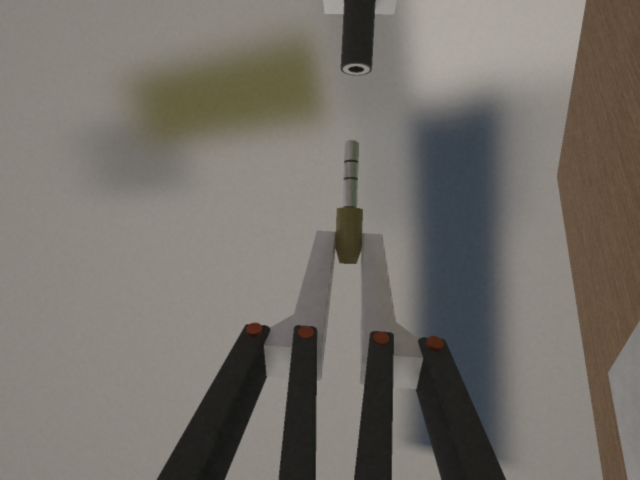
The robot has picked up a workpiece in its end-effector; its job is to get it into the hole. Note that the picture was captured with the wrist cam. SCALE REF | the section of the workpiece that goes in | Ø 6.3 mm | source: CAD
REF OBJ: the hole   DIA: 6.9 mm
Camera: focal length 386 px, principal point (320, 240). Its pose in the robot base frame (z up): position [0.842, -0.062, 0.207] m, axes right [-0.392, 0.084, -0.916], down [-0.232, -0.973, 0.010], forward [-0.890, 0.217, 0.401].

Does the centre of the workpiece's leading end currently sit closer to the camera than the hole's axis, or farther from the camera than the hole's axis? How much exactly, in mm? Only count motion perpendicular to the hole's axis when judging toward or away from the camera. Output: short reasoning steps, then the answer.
Tip at (351, 141), hole at (356, 69)
Gap along the axis ≈ 28.9 mm
Pushed straight in, it lands at (355, 74)
Its miss has a component of 5.2 px farther from the camera
Scale that way ≈ 0.94 px/mm
Offset = 5.2 / 0.94 = 5.5 mm
=> Farther, 5.5 mm
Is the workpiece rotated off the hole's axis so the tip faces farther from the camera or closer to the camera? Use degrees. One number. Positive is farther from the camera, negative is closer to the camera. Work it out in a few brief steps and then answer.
If it were straight, the workpiece would be seen about 77° from end-on
It's seen about 72° from end-on
Its tail end leans 77 - 72 = 5° closer to the camera, so its tip points farther from the camera
=> +5
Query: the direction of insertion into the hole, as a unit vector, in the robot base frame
[0.24, 0.97, -0.07]
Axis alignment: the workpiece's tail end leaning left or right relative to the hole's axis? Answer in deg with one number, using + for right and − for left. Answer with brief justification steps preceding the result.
Tip at (351, 141)
50 mm back along its center line: (348, 255)
If it were straight, that would be at (346, 254)
The difference has a component of 2.2 px right
At about 2.29 px/mm, that's 2.2 / 2.29 = 1.0 mm
Its tail end leans asin(1.0 / 50) = 1° that way, so its tip points left
=> +1
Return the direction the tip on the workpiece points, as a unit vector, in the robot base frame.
[0.17, 0.99, -0.02]
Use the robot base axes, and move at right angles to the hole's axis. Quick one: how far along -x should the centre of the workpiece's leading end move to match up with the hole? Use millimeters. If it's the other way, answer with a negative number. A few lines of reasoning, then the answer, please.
Move right ≈ 0.2 mm, along [-0.34, 0.02, -0.94]
Move farther from the camera ≈ -5.5 mm, along [-0.91, 0.25, 0.33]
x: 0.2 × -0.34 + -5.5 × -0.91 = 4.9 mm
=> -4.9
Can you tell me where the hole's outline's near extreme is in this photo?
(356, 65)
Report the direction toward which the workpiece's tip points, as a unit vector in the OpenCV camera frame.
[0.04, -1.00, 0.05]
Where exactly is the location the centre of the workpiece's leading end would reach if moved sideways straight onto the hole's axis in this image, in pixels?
(352, 138)
